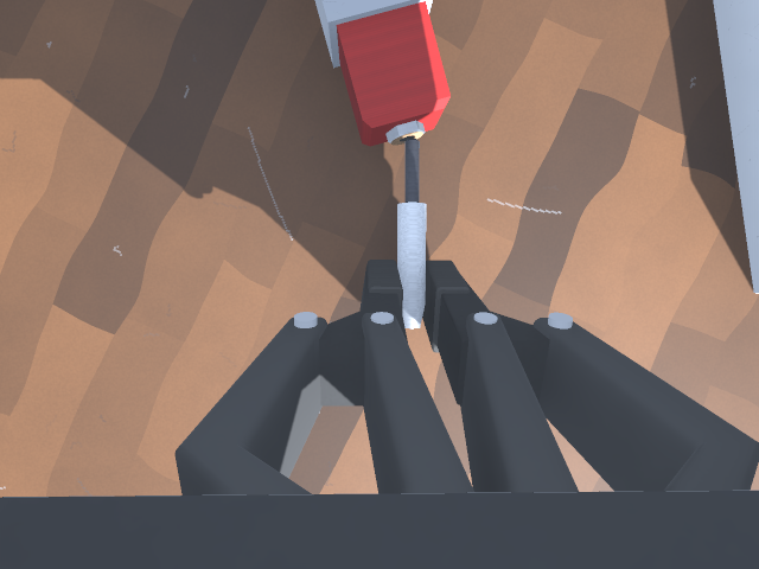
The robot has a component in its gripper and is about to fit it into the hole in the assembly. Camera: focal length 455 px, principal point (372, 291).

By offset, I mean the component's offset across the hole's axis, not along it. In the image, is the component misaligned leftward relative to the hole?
No

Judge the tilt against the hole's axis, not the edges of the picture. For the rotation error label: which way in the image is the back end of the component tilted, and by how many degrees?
Left, 16°

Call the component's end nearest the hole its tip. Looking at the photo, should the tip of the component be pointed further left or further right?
It should be pointed further left.

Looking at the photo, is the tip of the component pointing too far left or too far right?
It's pointing too far right.

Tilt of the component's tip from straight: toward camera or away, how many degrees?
Away, 3°

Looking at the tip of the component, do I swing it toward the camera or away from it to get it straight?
Toward
